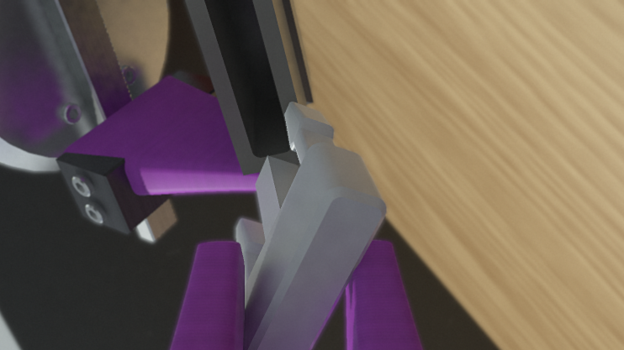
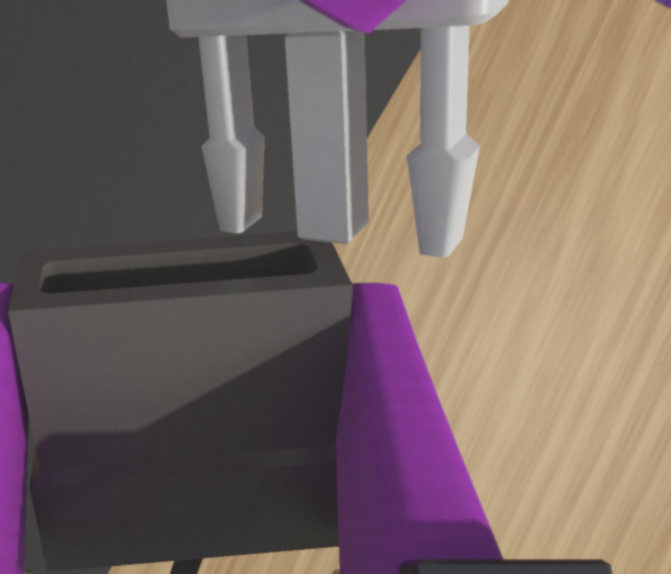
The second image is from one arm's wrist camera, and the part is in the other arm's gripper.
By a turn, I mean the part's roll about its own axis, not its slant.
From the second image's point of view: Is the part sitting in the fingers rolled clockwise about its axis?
Yes
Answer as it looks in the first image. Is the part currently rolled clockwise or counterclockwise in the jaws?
Clockwise
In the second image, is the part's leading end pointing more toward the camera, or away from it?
Away
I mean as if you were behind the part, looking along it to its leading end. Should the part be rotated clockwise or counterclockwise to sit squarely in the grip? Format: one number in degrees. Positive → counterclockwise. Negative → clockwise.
23
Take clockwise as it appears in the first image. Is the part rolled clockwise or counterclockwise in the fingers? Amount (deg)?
Clockwise, 23°
